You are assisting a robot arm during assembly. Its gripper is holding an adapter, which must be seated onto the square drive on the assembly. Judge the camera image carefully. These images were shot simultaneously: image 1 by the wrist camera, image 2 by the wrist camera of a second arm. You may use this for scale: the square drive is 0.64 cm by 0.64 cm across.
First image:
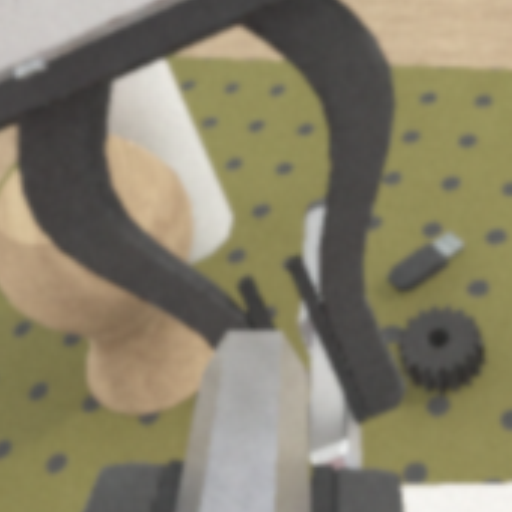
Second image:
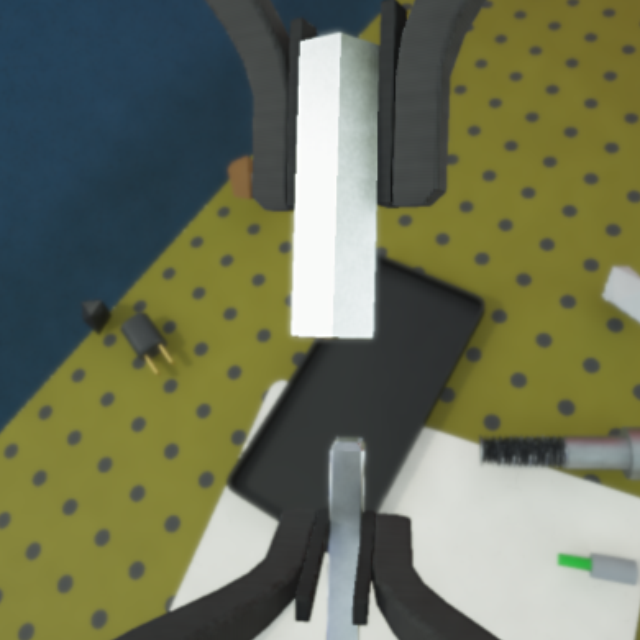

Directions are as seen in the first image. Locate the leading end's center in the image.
(255, 372)
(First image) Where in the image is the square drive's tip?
(335, 469)
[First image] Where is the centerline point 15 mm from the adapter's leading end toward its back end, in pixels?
(249, 434)
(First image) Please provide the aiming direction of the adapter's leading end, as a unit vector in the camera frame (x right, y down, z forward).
[0.00, -0.21, 0.98]
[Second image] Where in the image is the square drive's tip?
(348, 439)
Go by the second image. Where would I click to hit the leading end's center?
(332, 337)
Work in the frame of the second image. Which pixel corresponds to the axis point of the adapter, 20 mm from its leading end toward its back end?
(336, 202)
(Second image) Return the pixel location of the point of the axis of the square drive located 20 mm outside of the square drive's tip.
(351, 337)
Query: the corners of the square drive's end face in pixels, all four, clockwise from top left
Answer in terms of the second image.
(336, 435), (362, 436), (361, 443), (333, 442)
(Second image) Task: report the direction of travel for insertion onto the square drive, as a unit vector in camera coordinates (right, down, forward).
[-0.03, 1.00, 0.04]
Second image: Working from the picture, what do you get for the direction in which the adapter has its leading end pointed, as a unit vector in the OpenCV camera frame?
[-0.03, 1.00, -0.01]
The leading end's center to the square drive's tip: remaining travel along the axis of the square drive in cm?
2.23 cm
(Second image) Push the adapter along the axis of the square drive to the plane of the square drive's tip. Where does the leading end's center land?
(329, 485)
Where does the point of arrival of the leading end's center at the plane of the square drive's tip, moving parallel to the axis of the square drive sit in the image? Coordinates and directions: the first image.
(264, 308)
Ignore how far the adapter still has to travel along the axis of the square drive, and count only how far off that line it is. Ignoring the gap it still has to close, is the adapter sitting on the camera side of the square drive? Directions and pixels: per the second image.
Yes
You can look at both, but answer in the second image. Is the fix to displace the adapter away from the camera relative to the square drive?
Yes
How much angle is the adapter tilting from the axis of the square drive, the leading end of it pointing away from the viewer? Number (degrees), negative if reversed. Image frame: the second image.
-3
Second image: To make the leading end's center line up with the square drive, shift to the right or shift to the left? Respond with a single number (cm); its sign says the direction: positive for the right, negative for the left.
0.31
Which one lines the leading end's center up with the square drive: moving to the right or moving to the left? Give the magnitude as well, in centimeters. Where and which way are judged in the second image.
0.31 cm right
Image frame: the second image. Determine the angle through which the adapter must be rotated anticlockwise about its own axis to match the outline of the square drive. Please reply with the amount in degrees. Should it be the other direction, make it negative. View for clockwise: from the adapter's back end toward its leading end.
24
